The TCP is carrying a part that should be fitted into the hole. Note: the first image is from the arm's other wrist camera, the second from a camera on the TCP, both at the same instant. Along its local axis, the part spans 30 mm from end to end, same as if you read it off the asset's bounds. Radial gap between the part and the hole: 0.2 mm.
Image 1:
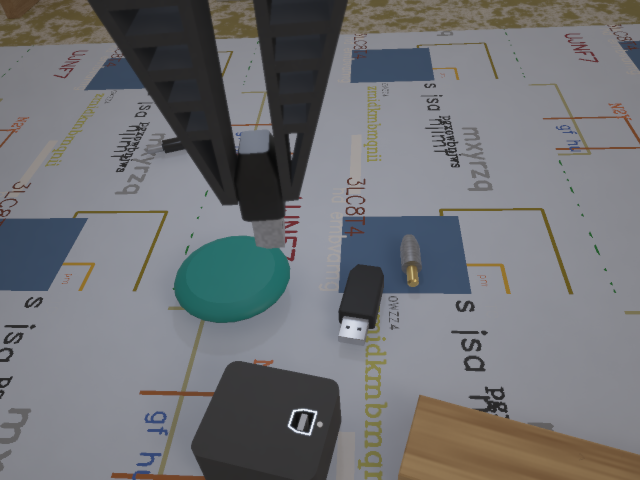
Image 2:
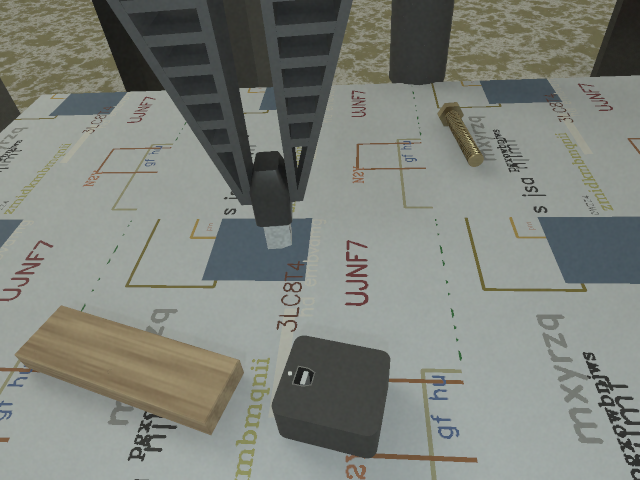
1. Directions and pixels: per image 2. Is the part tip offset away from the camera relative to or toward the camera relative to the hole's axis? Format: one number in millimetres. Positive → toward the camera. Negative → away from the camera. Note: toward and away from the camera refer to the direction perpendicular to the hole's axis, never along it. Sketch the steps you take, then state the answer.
Image 2: lower end at (280, 240), hole at (304, 376)
Image 1: lower end at (271, 238), hole at (302, 420)
Let g be the gap along the axis, d the offset away from image 2's camera, and s the offset to the right in image 2
s ≈ 0.0 mm
In image 2 it looks 41.5 mm out along the axis: 0.5 g + 0.87 d = 41.5
In image 1 it looks 45.7 mm out along the axis: 0.49 g - 0.87 d = 45.7
Solving: g = 88.1 mm, d = -2.9 mm
Answer: 2.9

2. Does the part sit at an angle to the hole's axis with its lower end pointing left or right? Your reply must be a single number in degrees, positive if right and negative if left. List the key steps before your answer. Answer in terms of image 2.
Lower end at (280, 240)
20 mm back along its center line: (271, 189)
If it were straight, that would be at (271, 189)
The difference has a component of 0.0 px right
At about 3.55 px/mm, that's 0.0 / 3.55 = 0.0 mm
Its tail end leans asin(0.0 / 20) = 0° that way
Answer: 0

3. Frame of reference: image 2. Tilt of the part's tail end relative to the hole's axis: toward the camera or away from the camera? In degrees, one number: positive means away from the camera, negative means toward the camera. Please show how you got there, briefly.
If it were straight, the part would be seen about 47° from end-on
It's seen about 47° from end-on
Its tail end leans 47 - 47 = 0°
Answer: 0

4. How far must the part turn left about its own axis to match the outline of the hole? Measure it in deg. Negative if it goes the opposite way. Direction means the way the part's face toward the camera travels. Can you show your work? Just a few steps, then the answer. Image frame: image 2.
Across its lower end, its midline runs from (268, 240) to (292, 239)
Matched to the hole, that would run from (269, 238) to (291, 241)
So it's rolled about 17° right
Answer: 17

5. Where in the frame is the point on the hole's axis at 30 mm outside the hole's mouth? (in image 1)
(294, 374)

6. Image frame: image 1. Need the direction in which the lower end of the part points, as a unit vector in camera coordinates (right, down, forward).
[0.06, 0.73, 0.68]

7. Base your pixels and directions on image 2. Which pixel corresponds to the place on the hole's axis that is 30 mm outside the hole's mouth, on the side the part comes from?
(297, 338)

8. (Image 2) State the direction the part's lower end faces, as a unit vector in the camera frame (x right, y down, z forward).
[0.06, 0.73, 0.68]

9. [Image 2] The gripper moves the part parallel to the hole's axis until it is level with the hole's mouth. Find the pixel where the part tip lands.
(305, 382)

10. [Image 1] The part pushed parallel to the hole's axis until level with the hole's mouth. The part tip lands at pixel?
(300, 414)
